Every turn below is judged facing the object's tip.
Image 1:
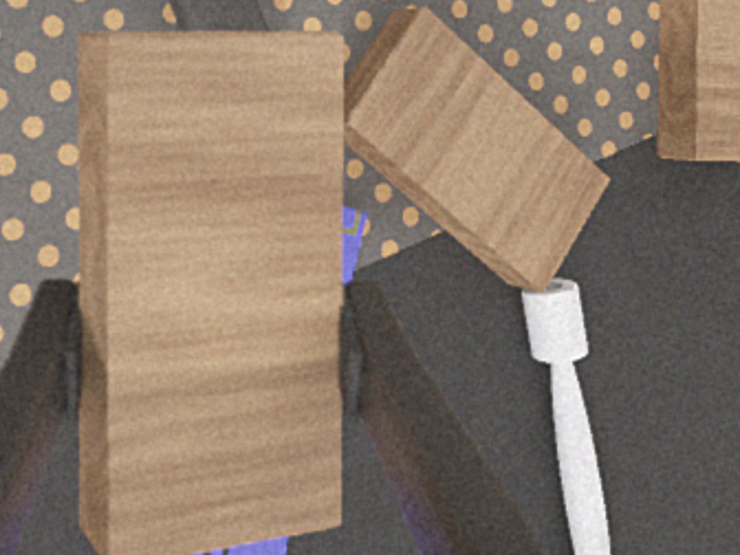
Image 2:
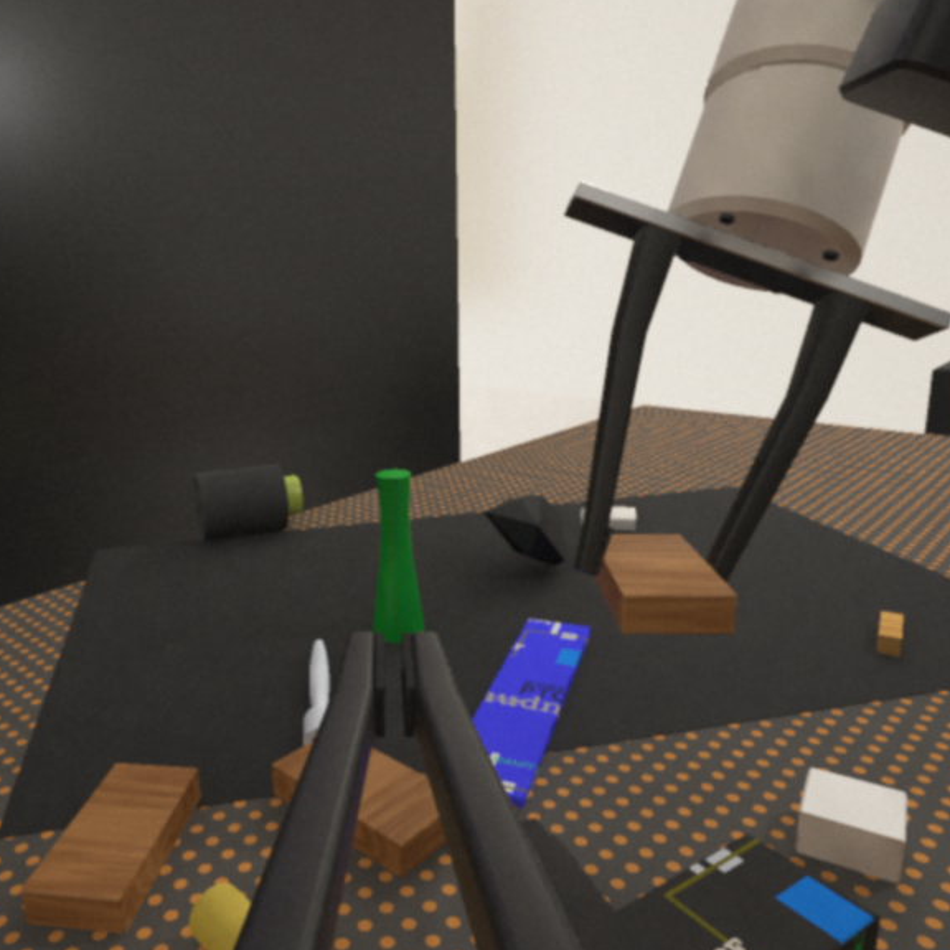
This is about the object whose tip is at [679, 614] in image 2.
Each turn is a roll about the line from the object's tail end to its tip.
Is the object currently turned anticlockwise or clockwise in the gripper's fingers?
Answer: Anticlockwise
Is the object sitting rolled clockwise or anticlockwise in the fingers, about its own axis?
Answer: Anticlockwise
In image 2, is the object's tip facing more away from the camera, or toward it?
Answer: Toward
